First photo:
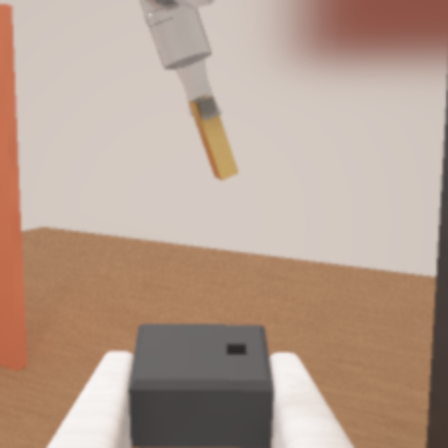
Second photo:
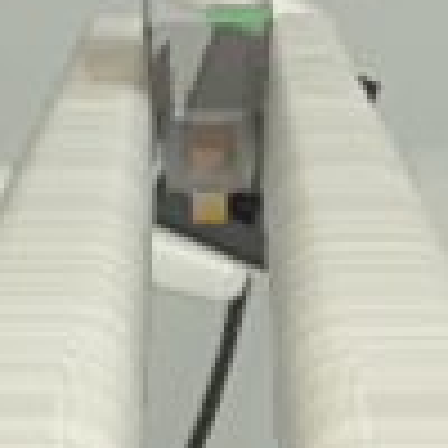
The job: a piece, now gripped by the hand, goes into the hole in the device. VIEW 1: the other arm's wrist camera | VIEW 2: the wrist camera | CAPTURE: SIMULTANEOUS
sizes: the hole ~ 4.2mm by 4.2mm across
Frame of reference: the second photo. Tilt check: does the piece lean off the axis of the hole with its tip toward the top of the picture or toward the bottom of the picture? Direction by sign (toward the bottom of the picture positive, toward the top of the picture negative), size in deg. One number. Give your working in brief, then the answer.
Tip at [209, 206]
50 mm back along its center line: [207, 66]
If it were straight, that would be at [128, 247]
The difference has a component of 180.8 px toward the top of the picture
At about 12.1 px/mm, that's 180.8 / 12.1 = 14.9 mm
Its rear end leans asin(14.9 / 50) = 17° that way, so its tip points toward the bottom of the picture
Answer: +17

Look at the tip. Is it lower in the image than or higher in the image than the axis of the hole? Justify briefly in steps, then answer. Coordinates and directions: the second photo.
Tip at [209, 206], hole at [242, 206]
Gap along the axis ≈ 38.8 mm
Pushed straight in, it lands at [248, 185]
Its miss has a component of 20.6 px toward the top of the picture
Scale that way ≈ 7.71 px/mm
Offset = 20.6 / 7.71 = 2.7 mm
Answer: higher

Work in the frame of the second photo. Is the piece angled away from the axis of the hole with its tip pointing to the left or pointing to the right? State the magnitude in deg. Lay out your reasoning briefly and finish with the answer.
Tip at [209, 206]
50 mm back along its center line: [207, 66]
If it were straight, that would be at [128, 247]
The difference has a component of 74.5 px to the right
At about 11.5 px/mm, that's 74.5 / 11.5 = 6.5 mm
Its rear end leans asin(6.5 / 50) = 7° that way, so its tip points to the left
Answer: 7 degrees left
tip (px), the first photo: [226, 175]
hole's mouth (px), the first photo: [236, 349]
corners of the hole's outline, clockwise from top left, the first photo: [226, 343], [246, 343], [247, 354], [227, 354]
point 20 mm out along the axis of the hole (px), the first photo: [239, 264]
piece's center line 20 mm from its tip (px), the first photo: [192, 75]
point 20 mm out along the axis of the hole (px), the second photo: [223, 217]
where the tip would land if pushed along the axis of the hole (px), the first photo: [223, 349]
